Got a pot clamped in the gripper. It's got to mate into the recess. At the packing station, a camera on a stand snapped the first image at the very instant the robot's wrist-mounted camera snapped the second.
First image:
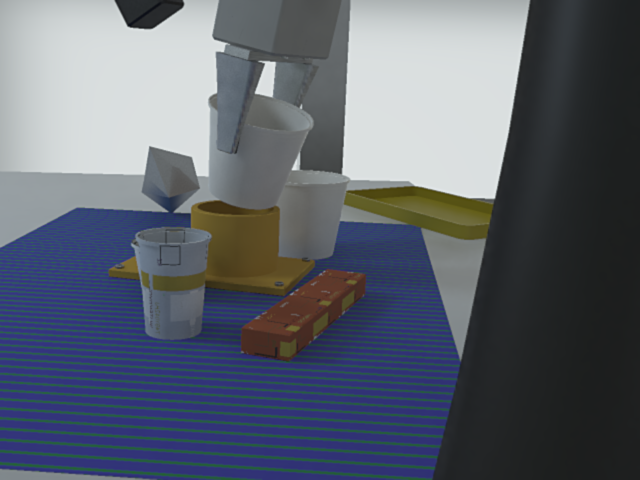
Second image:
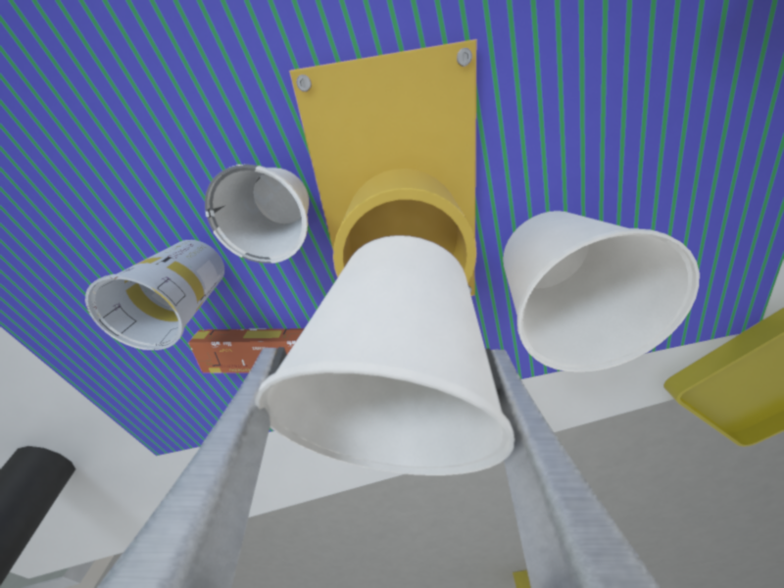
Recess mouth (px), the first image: (235, 207)
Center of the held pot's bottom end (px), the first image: (243, 192)
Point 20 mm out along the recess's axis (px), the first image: (236, 179)
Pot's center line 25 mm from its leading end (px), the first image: (250, 160)
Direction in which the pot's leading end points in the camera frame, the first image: [-0.24, 0.87, 0.43]
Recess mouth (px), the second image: (404, 261)
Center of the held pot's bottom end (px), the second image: (404, 285)
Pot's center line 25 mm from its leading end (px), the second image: (396, 333)
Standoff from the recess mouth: 11 mm
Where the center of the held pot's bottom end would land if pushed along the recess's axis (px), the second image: (404, 273)
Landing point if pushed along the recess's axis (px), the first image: (243, 208)
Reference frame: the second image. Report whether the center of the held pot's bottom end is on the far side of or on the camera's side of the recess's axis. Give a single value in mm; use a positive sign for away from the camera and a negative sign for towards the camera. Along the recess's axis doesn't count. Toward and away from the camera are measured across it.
6
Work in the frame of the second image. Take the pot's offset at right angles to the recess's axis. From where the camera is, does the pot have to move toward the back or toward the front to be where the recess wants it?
front
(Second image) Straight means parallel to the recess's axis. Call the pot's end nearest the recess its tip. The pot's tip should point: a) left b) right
a
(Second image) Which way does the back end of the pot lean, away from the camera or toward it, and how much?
Away from the camera, 15 degrees.
